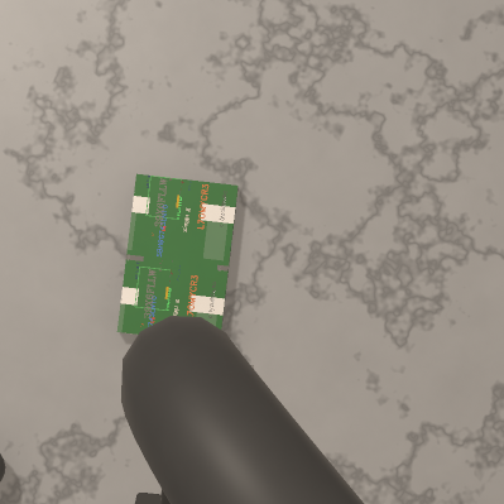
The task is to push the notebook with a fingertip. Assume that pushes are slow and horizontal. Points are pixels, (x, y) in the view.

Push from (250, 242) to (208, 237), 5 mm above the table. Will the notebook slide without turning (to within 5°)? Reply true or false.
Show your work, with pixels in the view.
In the view, it goes mostly left.
The center of mass is at (178, 259).
The push's line passes above the center of mass.
Pushing left, above the center of mass, turns it counterclockwise.
Answer: false
